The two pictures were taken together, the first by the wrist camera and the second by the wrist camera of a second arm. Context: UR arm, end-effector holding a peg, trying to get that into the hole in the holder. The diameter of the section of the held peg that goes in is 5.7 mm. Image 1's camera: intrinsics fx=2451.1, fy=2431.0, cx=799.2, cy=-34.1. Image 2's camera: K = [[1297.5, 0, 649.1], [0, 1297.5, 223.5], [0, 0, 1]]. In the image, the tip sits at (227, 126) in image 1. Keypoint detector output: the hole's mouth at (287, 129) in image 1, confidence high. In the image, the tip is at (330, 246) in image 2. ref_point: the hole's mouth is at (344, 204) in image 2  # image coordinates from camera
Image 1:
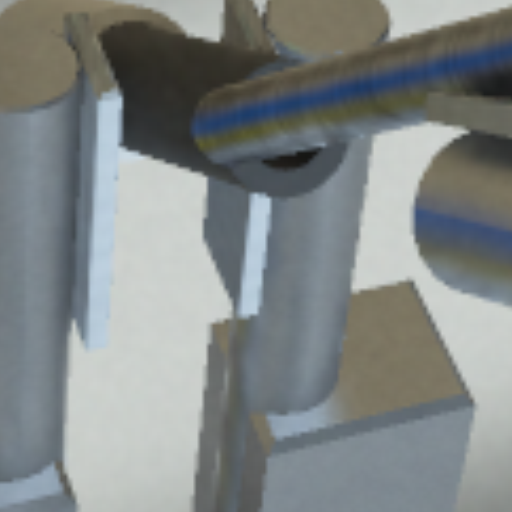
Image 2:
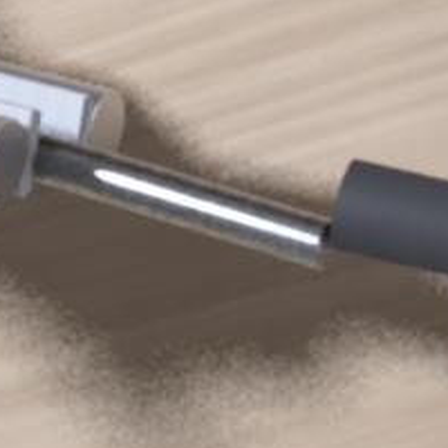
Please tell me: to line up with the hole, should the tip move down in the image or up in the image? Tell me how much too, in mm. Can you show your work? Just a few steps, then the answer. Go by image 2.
Tip at (330, 246), hole at (344, 204)
Gap along the axis ≈ 0.7 mm
Pushed straight in, it lands at (337, 247)
Its miss has a component of 43.9 px down in the image
Scale that way ≈ 9.06 px/mm
Offset = 43.9 / 9.06 = 4.8 mm
So: up, 4.8 mm

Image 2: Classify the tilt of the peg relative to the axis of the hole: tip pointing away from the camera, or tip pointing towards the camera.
towards

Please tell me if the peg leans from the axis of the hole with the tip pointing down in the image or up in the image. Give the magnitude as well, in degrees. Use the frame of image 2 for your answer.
down, 4 degrees

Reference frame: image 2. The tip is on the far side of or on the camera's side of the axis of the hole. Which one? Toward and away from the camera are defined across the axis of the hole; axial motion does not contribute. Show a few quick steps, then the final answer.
Image 2: tip at (330, 246), hole at (344, 204)
Image 1: tip at (227, 126), hole at (287, 129)
Let g be the gap along the axis, d the offset away from image 2's camera, and s the offset downward in image 2
s ≈ 4.8 mm
In image 2 it looks 0.5 mm out along the axis: 0.98 g - 0.2 d = 0.5
In image 1 it looks 1.0 mm across the axis (down is positive): -0.89 d + 0.45 s = 1.0
Solving: g = 0.8 mm, d = 1.3 mm
So: far side
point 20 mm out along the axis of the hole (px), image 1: (414, 164)
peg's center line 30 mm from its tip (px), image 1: (432, 75)
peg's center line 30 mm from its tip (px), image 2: (97, 173)
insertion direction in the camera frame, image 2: [0.97, 0.22, 0.03]
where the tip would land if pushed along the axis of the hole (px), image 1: (223, 125)
